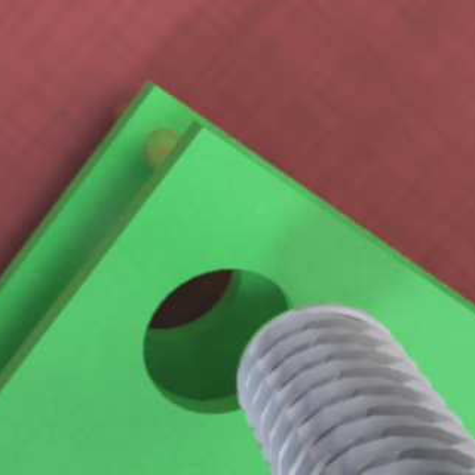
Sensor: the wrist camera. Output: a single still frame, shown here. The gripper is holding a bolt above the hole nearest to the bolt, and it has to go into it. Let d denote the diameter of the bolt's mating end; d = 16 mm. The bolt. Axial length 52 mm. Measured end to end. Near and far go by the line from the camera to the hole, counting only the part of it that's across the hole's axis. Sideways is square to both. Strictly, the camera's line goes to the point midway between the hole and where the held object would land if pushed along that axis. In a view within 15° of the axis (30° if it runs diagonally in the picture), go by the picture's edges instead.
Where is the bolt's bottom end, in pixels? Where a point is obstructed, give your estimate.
[317, 374]

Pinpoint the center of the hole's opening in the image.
[221, 342]

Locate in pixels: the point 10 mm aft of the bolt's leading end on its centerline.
[358, 442]

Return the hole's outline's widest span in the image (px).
162

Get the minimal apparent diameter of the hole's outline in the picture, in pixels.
140

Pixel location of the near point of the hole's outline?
[177, 286]

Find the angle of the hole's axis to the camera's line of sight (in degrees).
37

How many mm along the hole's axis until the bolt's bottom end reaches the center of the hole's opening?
11.4 mm

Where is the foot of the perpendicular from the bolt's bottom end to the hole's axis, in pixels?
[268, 406]

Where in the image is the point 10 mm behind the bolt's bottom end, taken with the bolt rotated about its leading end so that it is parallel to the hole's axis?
[374, 440]

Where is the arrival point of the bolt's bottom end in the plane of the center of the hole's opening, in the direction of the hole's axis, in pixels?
[265, 313]

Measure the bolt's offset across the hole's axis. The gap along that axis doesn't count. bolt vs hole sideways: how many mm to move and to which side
5.6 mm, left

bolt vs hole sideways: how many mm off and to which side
5.6 mm, right

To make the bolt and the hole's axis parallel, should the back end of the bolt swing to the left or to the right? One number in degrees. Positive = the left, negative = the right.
-7

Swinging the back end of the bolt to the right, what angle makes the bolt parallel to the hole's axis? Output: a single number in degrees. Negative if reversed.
7

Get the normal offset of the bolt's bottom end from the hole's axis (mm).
5.6
